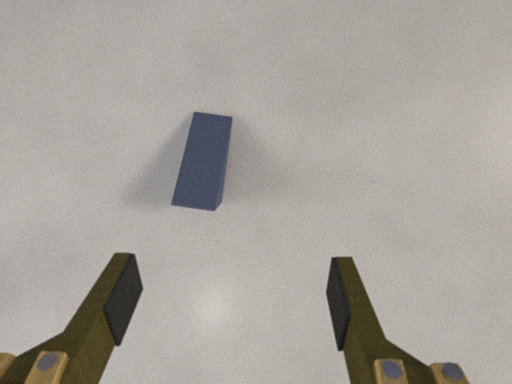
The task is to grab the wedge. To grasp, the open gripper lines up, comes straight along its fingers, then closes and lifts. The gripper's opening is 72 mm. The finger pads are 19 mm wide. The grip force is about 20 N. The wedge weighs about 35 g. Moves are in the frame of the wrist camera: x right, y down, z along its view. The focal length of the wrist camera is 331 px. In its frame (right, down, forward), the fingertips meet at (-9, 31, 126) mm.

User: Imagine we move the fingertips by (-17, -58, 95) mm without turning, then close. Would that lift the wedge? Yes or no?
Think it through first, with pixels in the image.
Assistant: Open fingertips: (164, 151) and (271, 152)
Their height above the table: 27 mm
Way in: clear.
The fingers overlap it by 3 mm from their tips.
They meet a corner or a slope.
That's too steep for friction to hold.
Answer: No

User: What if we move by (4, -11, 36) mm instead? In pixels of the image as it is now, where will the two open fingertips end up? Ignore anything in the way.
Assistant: (172, 230) and (319, 233)

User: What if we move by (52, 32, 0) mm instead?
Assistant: (276, 355) and (466, 359)

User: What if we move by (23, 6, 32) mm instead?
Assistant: (211, 268) and (361, 271)

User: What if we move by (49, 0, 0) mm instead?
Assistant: (267, 271) and (457, 274)

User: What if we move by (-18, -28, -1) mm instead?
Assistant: (90, 197) and (280, 200)

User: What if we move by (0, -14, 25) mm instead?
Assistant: (158, 228) and (316, 230)

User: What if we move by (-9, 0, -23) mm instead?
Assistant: (85, 288) and (315, 293)

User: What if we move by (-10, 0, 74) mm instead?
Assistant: (165, 241) and (284, 244)
